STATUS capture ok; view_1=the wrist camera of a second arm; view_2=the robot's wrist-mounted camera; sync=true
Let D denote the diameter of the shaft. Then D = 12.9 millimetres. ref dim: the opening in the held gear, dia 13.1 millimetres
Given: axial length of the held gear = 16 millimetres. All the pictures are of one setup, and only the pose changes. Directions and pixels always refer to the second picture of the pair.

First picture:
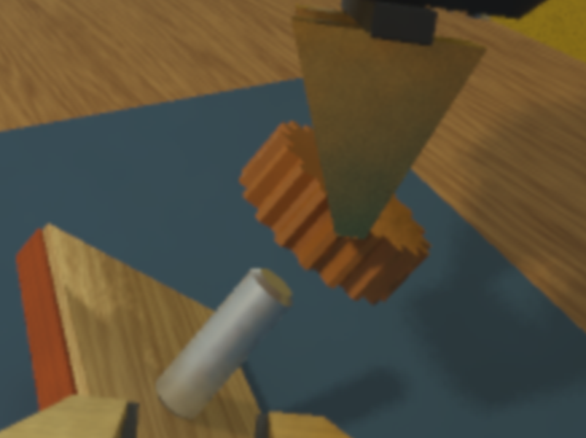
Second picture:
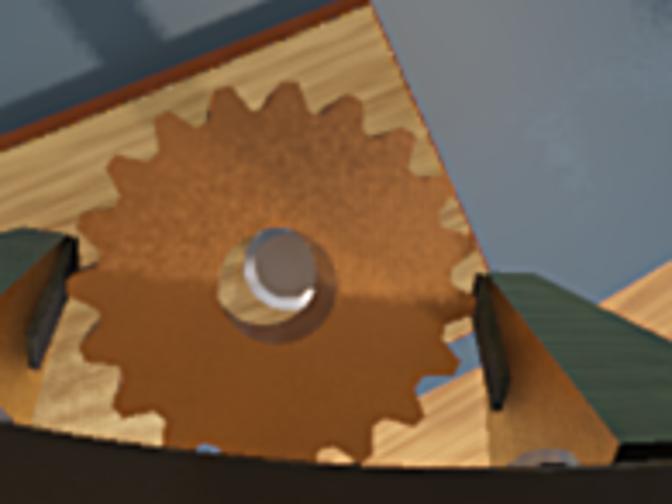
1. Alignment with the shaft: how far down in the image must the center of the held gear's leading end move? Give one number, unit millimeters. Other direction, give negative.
0.1

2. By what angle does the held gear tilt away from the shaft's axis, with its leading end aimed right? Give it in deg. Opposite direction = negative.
-7
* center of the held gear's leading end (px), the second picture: [264, 273]
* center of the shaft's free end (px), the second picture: [288, 266]

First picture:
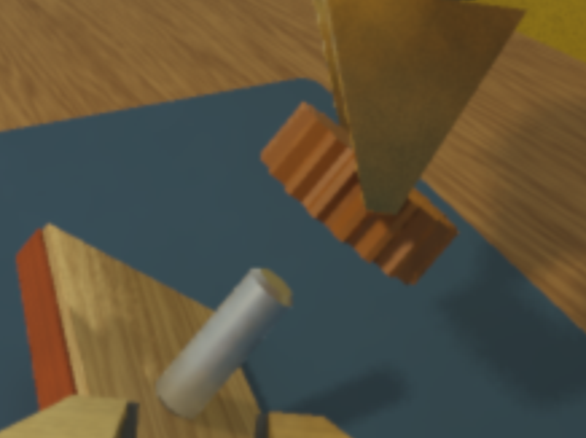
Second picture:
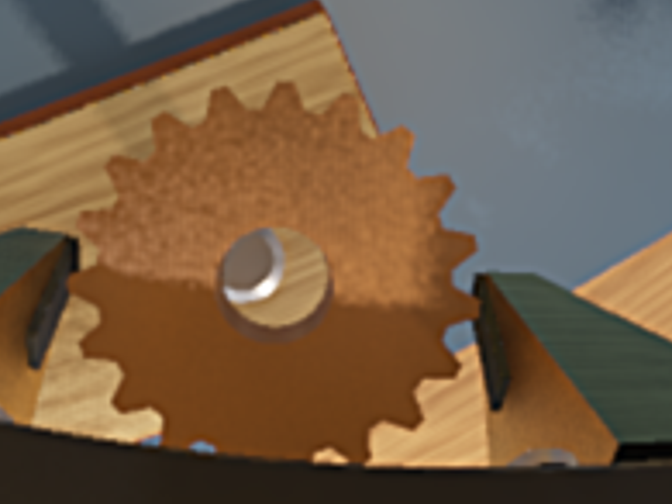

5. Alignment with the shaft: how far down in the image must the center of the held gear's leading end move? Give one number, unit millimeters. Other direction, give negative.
-0.4

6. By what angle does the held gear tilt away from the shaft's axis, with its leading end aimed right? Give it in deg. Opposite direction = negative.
2
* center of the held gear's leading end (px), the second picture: [275, 275]
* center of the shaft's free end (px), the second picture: [242, 260]

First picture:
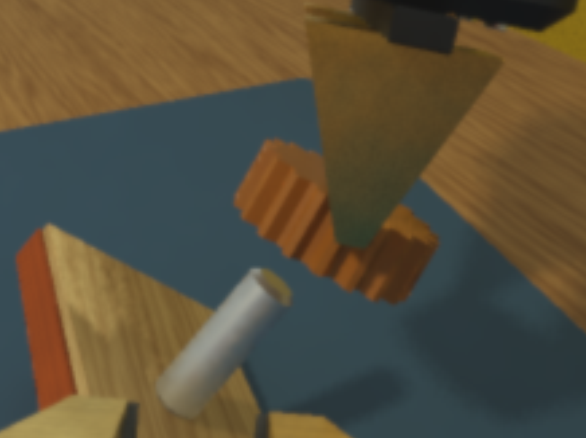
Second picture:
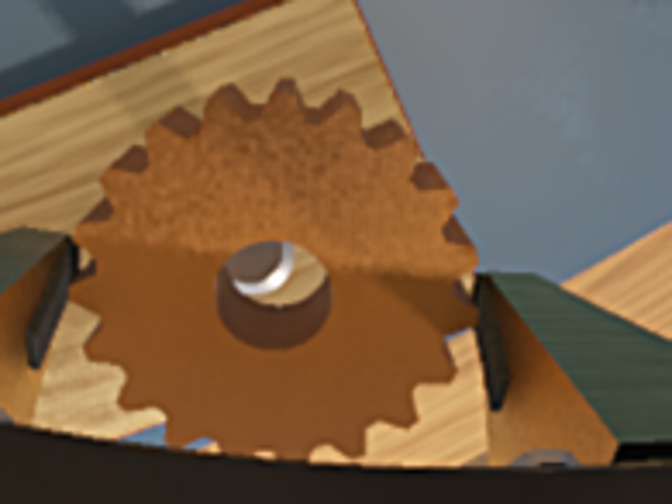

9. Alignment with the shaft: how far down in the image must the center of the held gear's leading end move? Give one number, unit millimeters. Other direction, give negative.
1.1

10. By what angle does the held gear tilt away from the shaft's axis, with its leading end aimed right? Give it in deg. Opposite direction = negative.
1
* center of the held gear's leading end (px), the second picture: [277, 256]
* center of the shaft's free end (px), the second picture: [249, 252]

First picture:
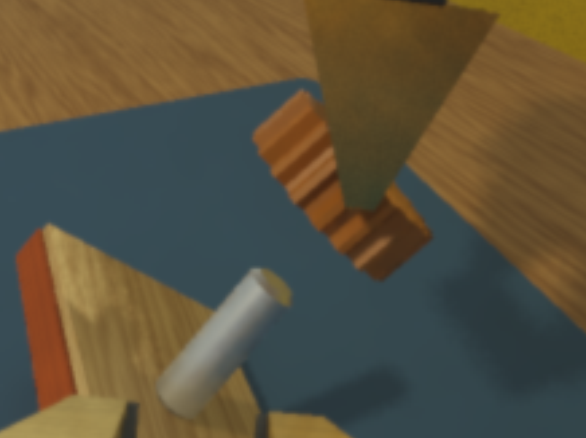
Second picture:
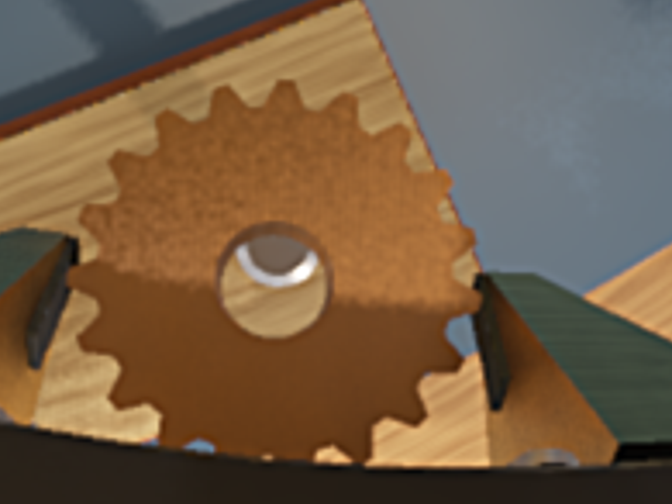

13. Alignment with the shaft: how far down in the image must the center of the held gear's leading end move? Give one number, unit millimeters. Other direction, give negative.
-4.4

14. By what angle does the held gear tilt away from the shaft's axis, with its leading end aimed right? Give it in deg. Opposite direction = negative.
-1
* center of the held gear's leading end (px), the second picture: [274, 286]
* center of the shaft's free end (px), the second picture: [278, 244]
